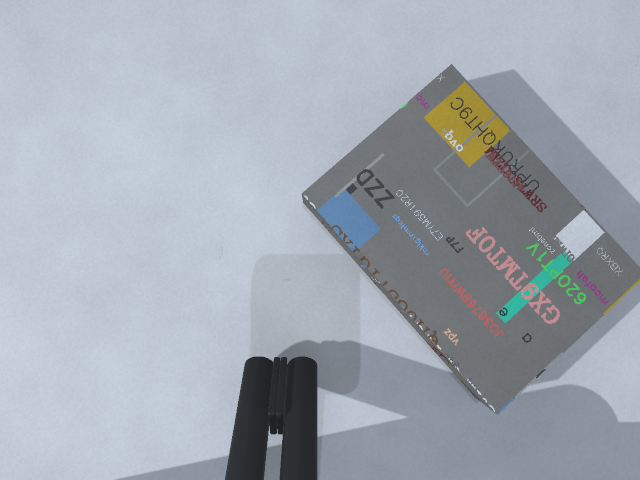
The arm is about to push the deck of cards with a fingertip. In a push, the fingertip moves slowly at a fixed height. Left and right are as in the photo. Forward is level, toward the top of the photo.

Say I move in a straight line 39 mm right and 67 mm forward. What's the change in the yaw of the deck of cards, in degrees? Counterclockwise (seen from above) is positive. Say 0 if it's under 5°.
-43

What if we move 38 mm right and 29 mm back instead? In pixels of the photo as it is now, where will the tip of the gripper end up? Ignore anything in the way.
(405, 466)

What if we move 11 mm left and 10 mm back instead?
(246, 399)

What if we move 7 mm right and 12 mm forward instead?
(303, 327)
